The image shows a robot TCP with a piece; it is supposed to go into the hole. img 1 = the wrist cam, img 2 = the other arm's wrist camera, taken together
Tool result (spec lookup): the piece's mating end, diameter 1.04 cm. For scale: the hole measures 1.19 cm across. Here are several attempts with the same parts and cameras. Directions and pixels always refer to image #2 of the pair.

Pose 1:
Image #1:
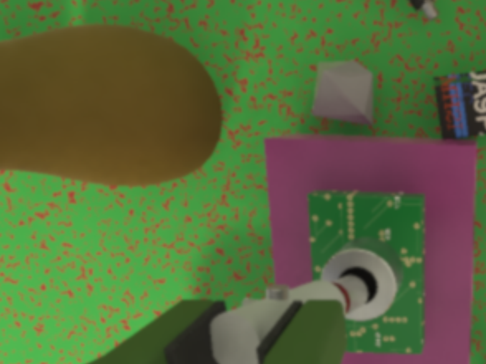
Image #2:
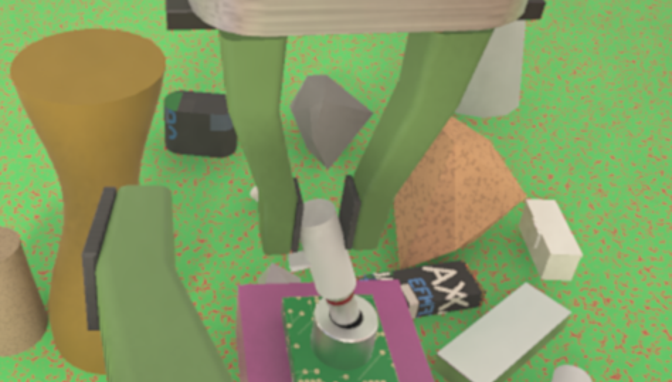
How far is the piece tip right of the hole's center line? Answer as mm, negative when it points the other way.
-0.5
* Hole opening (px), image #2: [346, 315]
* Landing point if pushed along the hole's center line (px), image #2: [344, 318]
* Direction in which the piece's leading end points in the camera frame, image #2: [0.30, 0.81, 0.50]

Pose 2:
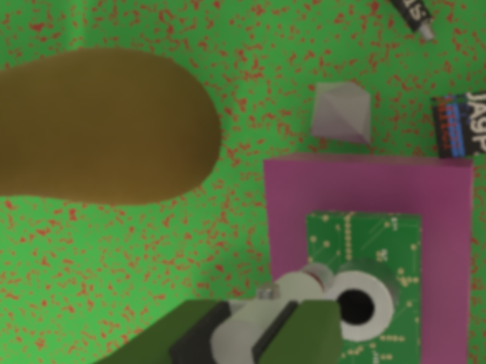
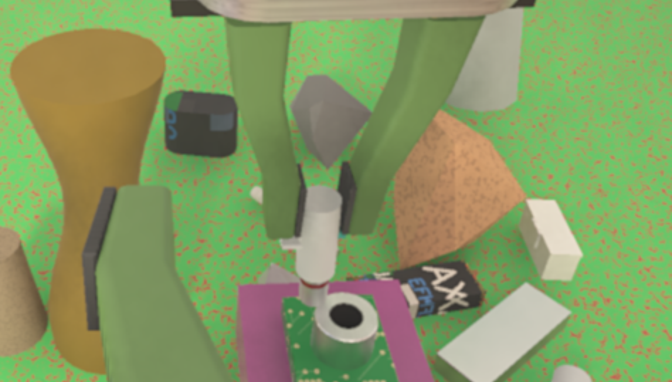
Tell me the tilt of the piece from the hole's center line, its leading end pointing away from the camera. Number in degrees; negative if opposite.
2
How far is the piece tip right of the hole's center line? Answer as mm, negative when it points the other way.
-13.0
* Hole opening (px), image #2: [346, 315]
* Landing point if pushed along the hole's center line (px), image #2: [312, 297]
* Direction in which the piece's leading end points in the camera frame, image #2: [0.02, 0.81, 0.59]
